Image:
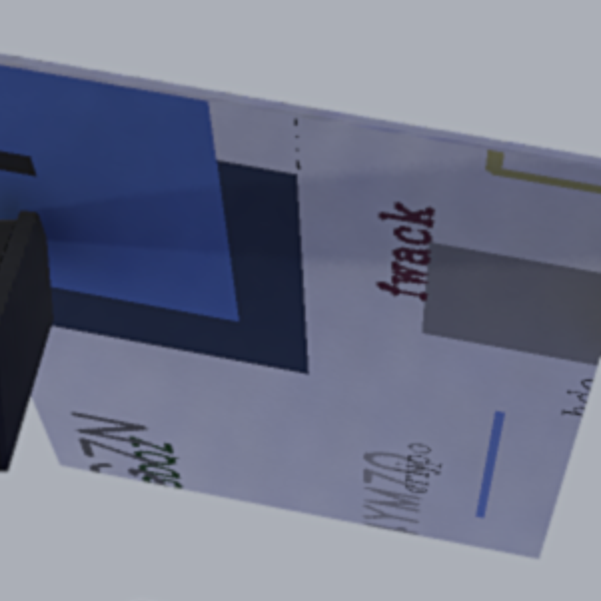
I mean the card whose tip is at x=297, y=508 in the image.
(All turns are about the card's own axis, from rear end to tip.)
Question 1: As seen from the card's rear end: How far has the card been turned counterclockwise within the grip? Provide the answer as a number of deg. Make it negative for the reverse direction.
-11
